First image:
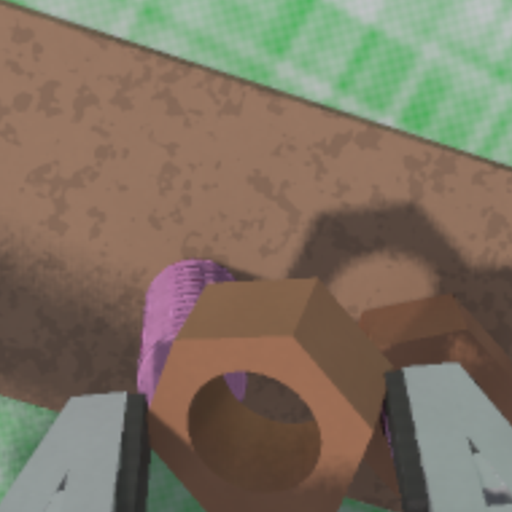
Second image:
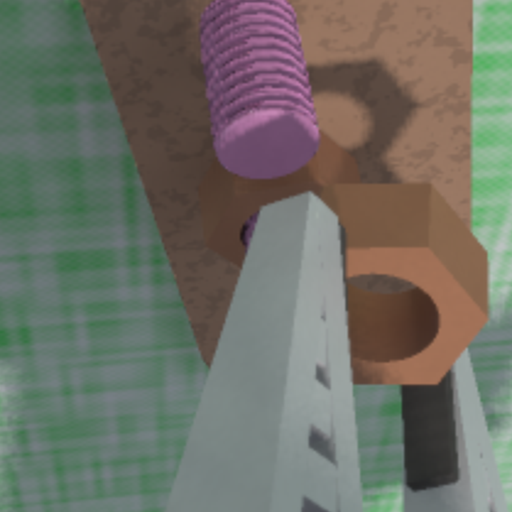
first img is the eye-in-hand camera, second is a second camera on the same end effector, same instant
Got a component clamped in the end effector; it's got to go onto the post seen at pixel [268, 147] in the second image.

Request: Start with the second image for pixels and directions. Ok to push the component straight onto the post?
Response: No. Swing the component's tail end 13° to the right and 15° away from the viewer, pivoting on its leading end. Move the component 8.3 mm to the left and 5.1 mm toward the viewer. Then slide it straight on.
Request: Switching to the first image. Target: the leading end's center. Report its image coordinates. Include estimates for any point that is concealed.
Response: (282, 367)
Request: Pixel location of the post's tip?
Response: (192, 382)
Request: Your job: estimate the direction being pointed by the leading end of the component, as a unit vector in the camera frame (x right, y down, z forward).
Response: [0.24, -0.26, 0.94]
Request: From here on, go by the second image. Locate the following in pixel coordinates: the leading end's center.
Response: (383, 251)
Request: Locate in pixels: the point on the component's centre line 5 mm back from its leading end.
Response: (380, 290)
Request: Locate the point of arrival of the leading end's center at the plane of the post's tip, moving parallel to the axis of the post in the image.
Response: (362, 163)
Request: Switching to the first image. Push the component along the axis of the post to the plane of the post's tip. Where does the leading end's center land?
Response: (275, 312)
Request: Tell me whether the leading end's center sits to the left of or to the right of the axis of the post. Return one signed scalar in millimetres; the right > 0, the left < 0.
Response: +7.6
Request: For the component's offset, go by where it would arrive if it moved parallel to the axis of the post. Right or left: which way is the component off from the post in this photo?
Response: It's off to the right.
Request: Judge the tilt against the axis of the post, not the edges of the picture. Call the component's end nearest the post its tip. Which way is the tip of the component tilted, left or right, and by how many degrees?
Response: Right, 18 degrees
